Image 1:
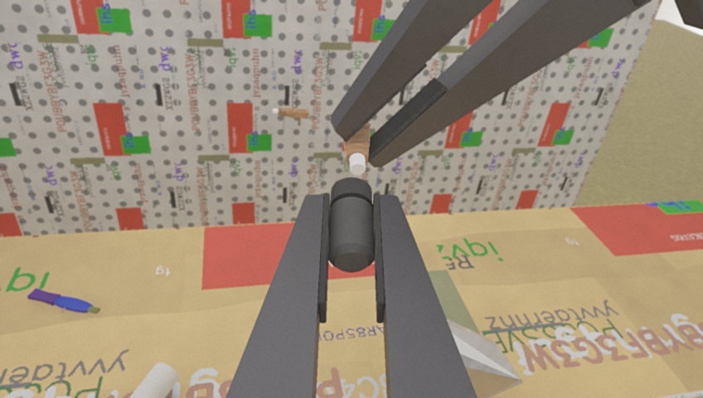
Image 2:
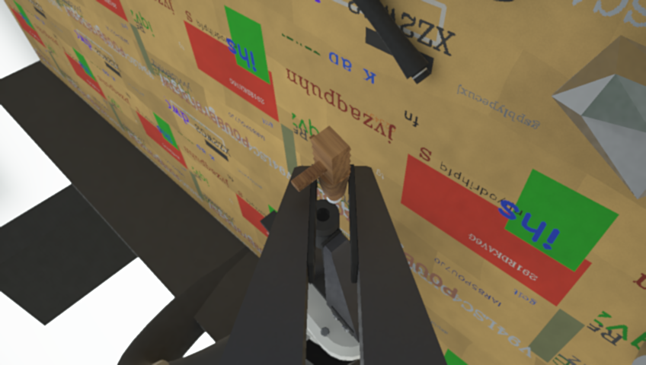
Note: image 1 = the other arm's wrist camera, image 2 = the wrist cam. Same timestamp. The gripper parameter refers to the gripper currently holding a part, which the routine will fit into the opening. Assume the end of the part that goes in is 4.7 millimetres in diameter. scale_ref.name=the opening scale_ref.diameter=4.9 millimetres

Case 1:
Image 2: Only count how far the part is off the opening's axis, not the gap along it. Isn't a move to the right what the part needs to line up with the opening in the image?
No
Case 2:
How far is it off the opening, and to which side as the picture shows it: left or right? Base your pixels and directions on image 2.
4 mm to the right
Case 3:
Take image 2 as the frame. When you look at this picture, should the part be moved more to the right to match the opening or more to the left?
left
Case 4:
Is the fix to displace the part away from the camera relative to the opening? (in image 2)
No
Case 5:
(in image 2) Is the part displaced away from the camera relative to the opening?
Yes
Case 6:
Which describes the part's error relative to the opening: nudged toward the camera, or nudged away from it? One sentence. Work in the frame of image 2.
It's nudged away from the camera.
